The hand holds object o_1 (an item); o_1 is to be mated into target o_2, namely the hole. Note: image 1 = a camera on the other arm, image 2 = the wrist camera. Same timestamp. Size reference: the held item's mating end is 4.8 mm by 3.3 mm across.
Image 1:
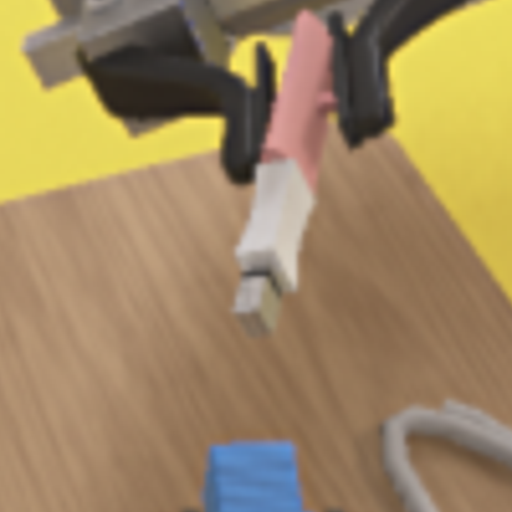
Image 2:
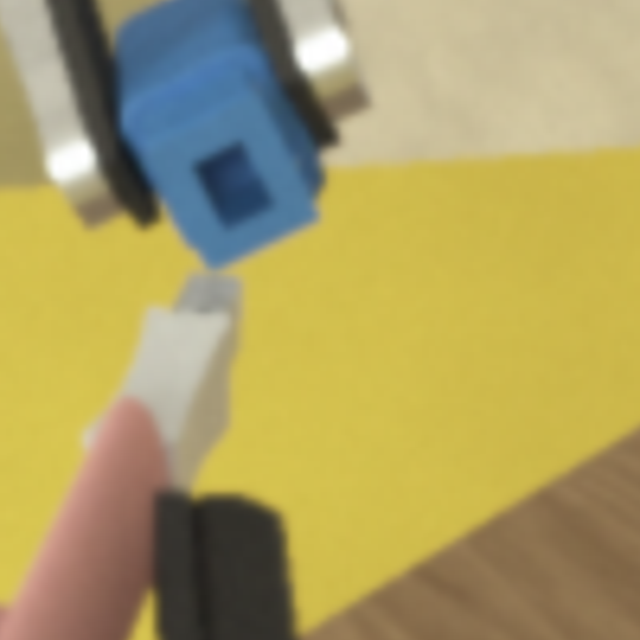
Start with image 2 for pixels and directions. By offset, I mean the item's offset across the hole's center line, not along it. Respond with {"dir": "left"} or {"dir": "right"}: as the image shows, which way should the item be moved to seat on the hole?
{"dir": "right"}
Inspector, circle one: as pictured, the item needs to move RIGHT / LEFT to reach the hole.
Right
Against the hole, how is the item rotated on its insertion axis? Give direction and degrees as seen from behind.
Clockwise 28°
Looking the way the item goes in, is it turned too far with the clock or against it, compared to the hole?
With it
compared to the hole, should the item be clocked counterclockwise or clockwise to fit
counterclockwise
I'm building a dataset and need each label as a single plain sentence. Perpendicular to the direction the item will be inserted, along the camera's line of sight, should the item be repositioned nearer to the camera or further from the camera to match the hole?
It should be repositioned nearer to the camera.
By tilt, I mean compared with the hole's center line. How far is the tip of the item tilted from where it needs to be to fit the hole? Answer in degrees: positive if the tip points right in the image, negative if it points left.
+16°
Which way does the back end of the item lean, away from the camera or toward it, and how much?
Away from the camera, 5 degrees.
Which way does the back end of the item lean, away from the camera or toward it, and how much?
Away from the camera, 5 degrees.
